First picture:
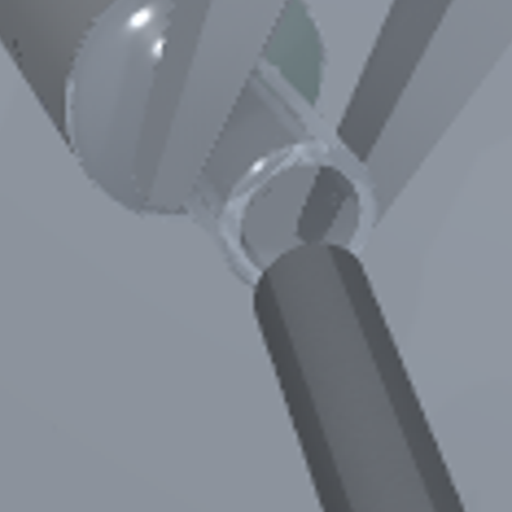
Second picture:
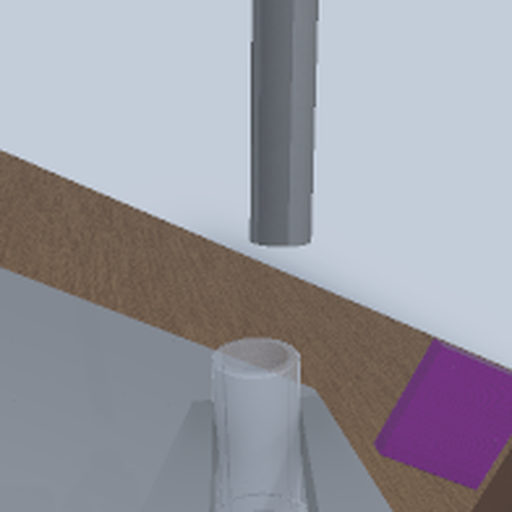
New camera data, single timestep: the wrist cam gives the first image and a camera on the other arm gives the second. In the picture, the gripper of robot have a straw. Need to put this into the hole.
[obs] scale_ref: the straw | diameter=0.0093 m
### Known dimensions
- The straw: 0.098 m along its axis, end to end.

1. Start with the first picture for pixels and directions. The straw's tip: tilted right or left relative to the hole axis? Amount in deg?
right, 4.4°
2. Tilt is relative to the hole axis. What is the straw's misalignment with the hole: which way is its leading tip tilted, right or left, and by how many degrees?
Right, 4.4 degrees
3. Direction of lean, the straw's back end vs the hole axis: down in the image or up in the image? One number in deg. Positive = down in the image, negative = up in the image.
6.8
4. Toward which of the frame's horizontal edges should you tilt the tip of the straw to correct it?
Toward the bottom edge
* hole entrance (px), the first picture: (300, 221)
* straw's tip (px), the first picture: (309, 293)
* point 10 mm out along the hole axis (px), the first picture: (331, 260)
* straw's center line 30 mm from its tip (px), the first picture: (380, 479)
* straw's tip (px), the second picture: (280, 240)
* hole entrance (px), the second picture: (255, 355)
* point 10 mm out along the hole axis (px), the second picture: (253, 297)
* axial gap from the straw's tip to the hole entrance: 19 mm
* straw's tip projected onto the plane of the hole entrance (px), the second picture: (282, 352)
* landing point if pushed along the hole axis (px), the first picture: (251, 218)
